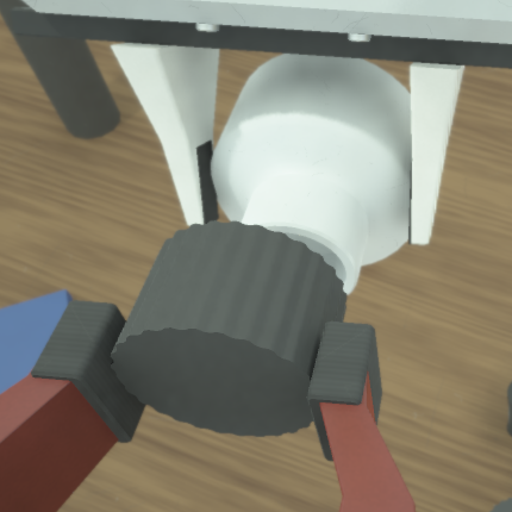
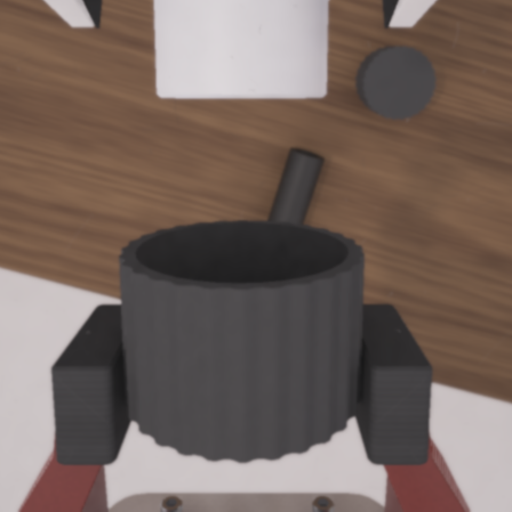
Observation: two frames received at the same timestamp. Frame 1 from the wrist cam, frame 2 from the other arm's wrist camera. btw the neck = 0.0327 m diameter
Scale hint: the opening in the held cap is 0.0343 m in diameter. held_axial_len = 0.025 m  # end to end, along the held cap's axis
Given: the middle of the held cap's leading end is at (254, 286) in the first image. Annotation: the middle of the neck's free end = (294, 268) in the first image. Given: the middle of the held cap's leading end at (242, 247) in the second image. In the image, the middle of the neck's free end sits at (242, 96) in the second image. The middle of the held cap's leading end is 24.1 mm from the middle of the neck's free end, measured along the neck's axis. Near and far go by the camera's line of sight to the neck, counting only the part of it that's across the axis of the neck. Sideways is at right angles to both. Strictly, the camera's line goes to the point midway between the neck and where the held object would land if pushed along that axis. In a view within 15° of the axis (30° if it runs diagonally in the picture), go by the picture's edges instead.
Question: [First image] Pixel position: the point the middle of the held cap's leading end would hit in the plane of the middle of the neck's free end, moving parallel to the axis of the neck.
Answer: (281, 206)
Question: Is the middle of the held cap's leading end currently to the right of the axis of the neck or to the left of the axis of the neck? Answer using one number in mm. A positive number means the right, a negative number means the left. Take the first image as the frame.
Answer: -7.4
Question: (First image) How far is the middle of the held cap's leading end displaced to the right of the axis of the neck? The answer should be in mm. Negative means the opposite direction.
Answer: -7.4
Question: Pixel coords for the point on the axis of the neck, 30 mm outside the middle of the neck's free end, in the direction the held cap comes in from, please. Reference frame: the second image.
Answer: (242, 245)
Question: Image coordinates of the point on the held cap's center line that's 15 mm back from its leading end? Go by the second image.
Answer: (242, 333)
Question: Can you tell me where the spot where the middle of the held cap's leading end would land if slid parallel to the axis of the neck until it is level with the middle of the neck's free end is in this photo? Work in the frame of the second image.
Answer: (241, 98)
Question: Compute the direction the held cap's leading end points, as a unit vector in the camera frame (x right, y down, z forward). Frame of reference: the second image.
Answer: [0.00, -0.99, -0.17]
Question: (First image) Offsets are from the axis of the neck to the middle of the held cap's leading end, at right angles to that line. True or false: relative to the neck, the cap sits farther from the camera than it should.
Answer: False
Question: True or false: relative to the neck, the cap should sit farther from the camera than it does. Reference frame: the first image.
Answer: True
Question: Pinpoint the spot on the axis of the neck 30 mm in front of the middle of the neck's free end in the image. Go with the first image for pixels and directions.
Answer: (265, 366)
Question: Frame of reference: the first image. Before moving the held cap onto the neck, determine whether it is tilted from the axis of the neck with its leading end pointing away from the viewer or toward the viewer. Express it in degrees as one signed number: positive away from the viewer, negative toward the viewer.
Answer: 0.0
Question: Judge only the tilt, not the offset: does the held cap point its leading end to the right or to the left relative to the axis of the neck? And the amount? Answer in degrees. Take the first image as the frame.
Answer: 0.0°
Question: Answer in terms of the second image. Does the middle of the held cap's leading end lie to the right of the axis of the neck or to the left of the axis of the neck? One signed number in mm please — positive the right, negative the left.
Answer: -0.1
